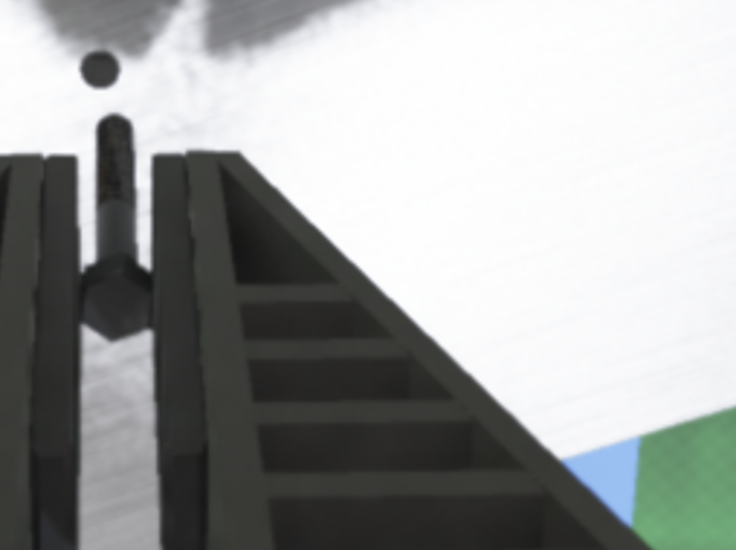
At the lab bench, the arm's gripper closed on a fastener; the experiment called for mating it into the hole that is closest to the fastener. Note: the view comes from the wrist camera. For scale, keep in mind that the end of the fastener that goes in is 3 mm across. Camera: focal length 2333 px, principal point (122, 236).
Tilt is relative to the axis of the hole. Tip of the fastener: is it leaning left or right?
Left.
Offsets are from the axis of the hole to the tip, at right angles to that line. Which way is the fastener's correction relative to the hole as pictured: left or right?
Left
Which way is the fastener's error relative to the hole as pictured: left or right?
Right
